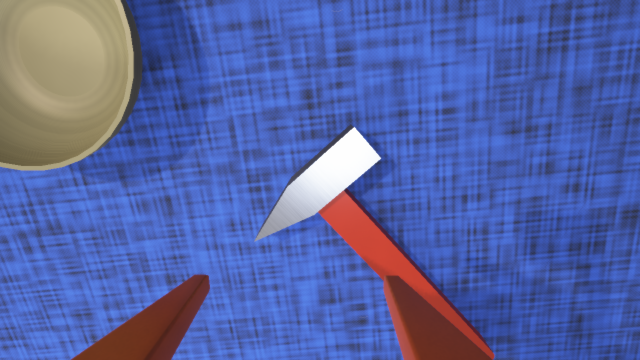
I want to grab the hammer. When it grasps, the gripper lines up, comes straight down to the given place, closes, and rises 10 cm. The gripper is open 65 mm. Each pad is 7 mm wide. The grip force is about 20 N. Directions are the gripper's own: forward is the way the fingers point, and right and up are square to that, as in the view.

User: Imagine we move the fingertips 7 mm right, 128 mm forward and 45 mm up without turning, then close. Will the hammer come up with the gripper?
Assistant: No.
